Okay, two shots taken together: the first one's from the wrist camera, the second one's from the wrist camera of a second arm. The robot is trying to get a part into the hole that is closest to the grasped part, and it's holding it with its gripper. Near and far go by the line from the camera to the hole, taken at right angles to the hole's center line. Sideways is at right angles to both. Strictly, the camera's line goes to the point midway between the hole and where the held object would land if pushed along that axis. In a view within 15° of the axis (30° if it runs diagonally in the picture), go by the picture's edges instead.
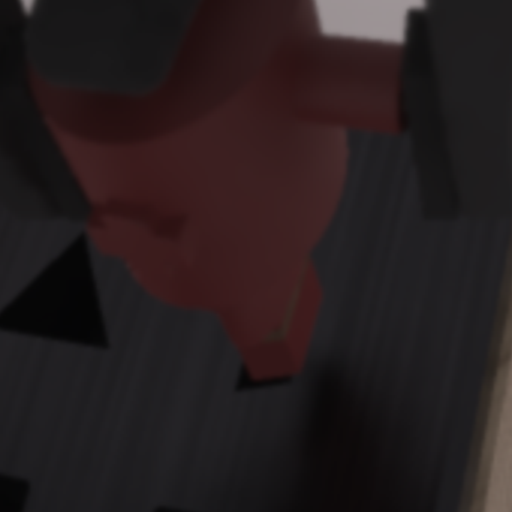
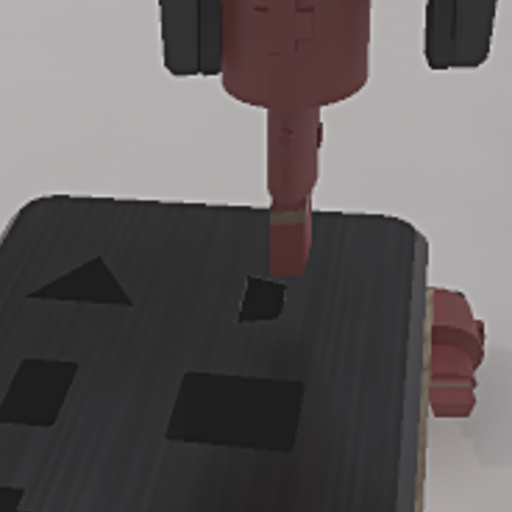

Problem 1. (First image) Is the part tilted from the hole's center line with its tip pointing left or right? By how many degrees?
0°
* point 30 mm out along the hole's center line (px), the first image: (204, 163)
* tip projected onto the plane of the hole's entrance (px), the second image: (289, 311)
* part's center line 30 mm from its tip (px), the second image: (295, 29)
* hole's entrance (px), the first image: (275, 336)
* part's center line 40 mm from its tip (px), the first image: (178, 38)
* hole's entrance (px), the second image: (263, 299)
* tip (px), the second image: (291, 259)
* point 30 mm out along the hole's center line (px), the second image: (268, 83)
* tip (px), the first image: (291, 332)
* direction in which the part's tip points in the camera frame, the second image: [0.07, 0.88, 0.47]
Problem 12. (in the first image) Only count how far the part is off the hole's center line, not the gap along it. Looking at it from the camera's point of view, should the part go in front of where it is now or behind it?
behind
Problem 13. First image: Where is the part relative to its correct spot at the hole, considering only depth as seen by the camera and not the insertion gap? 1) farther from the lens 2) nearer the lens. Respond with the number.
2
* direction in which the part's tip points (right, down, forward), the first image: [0.00, 0.50, 0.86]
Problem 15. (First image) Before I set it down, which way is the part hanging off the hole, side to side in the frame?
Right
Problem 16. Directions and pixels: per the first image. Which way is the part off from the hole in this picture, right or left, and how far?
Right, 1.6 mm
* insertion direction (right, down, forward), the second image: [0.05, 0.87, 0.49]
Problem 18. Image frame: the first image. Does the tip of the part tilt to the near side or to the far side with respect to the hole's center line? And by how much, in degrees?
near side, 1°
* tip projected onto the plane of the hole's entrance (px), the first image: (305, 367)
